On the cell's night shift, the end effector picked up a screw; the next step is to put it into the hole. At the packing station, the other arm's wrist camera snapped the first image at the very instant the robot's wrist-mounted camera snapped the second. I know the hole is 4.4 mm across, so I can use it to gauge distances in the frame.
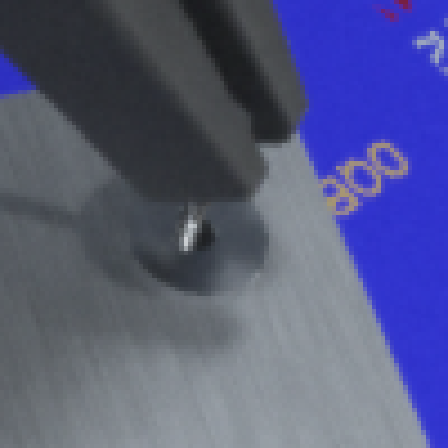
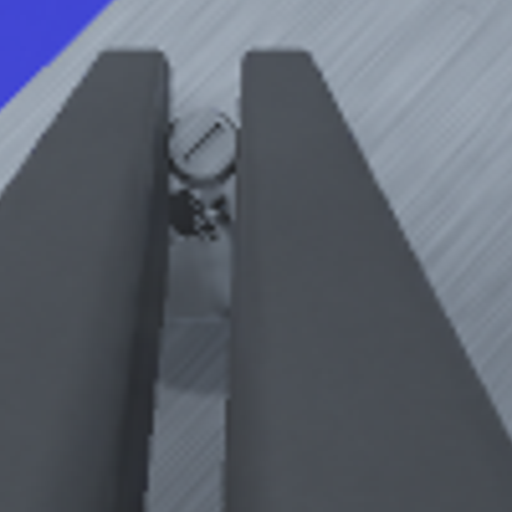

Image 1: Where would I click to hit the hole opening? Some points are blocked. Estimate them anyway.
[198, 233]
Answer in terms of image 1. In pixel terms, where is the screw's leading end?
[183, 239]
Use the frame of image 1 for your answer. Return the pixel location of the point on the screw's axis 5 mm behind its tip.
[191, 217]
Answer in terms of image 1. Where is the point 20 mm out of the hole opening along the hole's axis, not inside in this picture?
[222, 144]
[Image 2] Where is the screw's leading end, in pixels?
[213, 224]
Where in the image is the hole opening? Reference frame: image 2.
[192, 211]
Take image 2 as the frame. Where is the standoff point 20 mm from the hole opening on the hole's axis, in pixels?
[192, 159]
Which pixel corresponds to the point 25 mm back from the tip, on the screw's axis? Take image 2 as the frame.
[203, 149]
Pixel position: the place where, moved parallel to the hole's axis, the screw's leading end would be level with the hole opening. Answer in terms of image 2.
[213, 224]
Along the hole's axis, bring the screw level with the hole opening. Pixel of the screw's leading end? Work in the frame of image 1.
[183, 240]
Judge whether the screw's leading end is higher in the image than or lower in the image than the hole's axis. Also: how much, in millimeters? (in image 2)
lower, 1.1 mm
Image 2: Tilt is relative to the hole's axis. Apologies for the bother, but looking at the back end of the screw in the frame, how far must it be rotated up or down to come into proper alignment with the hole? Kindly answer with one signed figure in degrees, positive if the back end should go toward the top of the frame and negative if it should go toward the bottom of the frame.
-2°
